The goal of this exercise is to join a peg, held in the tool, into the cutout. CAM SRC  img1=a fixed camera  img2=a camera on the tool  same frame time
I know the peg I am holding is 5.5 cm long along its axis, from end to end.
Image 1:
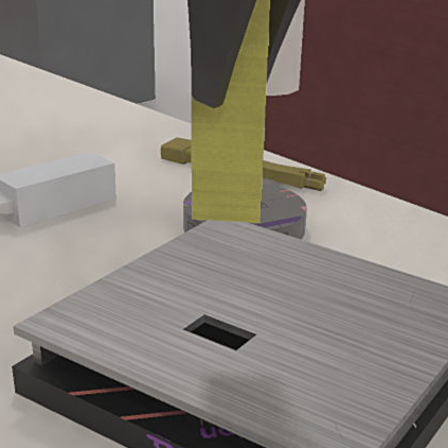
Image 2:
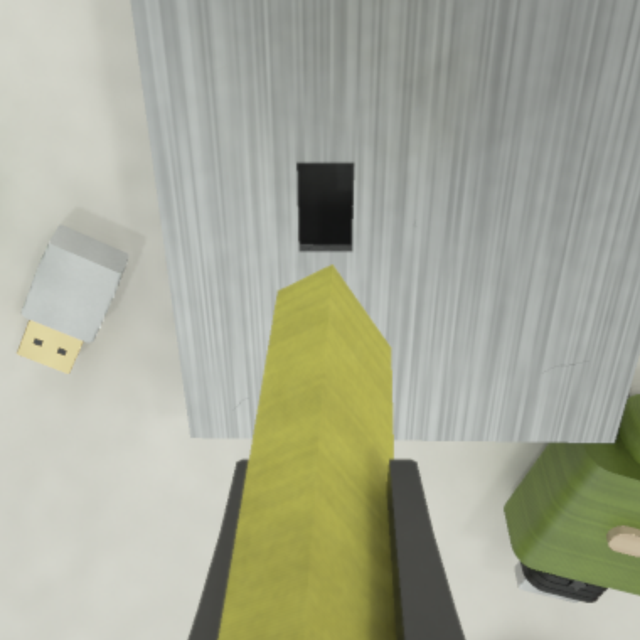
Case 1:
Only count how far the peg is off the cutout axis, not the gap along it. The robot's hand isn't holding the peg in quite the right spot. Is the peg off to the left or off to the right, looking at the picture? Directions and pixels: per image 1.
It's off to the right.

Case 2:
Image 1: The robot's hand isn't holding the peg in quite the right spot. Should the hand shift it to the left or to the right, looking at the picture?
It should shift it to the left.

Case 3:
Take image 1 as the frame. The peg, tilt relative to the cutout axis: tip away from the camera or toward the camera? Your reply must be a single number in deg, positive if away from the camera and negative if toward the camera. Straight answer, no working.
+2.1

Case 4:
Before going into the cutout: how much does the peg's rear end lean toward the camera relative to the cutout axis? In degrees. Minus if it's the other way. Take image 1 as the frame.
+2.1

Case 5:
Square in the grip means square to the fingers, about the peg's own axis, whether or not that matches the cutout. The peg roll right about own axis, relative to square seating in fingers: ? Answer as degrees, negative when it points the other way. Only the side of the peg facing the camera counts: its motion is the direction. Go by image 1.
+31.4

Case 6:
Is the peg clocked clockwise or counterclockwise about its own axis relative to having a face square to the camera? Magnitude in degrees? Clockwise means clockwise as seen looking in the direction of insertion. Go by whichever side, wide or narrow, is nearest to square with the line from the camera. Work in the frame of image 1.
3.4 degrees clockwise

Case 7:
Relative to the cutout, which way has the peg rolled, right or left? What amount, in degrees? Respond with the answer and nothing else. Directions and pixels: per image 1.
31.3 degrees right

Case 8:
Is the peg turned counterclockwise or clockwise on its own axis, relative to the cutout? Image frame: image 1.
Counterclockwise

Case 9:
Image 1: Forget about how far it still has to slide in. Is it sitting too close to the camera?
No

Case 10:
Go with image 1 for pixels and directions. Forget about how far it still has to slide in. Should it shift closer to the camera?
Yes
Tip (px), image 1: (227, 212)
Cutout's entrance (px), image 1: (219, 331)
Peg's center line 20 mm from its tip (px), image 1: (228, 133)
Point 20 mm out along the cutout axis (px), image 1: (221, 263)
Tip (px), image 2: (335, 319)
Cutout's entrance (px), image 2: (325, 208)
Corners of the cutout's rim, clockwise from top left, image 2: (296, 162), (354, 162), (352, 251), (298, 251)
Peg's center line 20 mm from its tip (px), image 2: (329, 420)
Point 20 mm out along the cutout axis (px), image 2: (323, 270)
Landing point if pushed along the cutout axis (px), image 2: (337, 209)
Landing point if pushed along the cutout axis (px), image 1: (224, 328)
